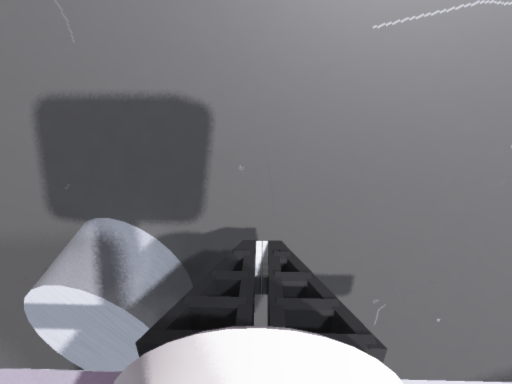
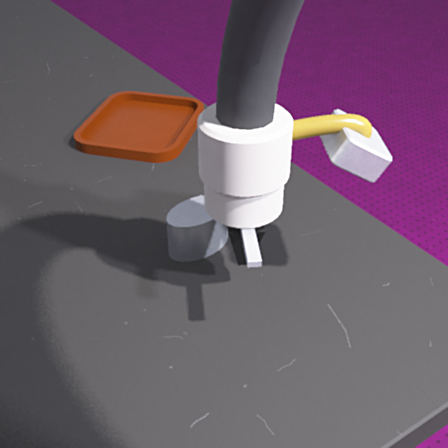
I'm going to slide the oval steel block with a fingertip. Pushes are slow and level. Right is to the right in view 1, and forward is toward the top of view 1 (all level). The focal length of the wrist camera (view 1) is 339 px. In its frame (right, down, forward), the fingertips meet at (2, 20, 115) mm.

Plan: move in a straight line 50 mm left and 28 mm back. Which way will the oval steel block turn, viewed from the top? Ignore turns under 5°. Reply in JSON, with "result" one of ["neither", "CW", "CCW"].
{"result": "neither"}
